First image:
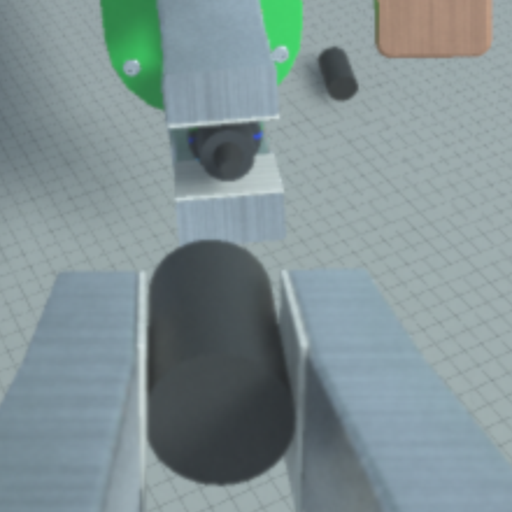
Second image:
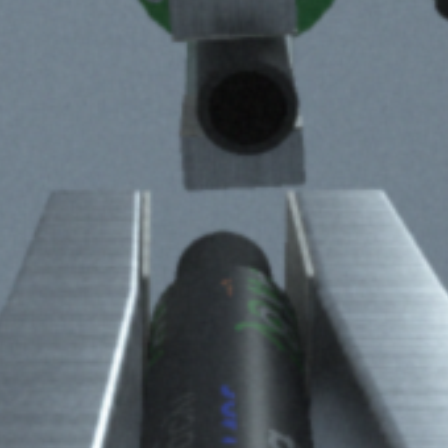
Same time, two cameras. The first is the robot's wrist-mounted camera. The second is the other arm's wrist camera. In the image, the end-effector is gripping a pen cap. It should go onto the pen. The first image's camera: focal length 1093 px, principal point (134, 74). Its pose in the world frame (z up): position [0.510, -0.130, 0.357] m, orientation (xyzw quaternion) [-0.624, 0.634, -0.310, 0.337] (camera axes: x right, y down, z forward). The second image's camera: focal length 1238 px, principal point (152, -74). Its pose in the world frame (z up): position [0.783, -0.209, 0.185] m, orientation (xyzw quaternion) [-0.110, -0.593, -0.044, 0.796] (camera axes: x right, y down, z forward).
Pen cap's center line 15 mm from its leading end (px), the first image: (214, 355)
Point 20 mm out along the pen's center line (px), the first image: (238, 212)

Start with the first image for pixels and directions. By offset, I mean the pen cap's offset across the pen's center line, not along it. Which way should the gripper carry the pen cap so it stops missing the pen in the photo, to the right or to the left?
It should carry it to the right.

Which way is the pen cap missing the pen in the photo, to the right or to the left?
It's missing it to the left.
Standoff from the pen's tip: 56.4 mm
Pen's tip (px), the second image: (223, 244)
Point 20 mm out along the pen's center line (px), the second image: (222, 169)
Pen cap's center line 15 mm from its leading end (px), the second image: (244, 76)
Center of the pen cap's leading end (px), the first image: (210, 294)
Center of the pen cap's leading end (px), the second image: (247, 108)
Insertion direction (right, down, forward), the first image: [0.02, -0.27, 0.96]
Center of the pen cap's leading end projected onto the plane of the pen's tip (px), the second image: (260, 293)
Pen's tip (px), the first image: (230, 169)
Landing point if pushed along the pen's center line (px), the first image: (195, 150)

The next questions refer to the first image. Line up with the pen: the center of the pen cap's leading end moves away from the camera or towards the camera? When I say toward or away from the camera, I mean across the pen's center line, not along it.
Away

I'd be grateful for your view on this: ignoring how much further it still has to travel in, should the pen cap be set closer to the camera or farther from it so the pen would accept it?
farther
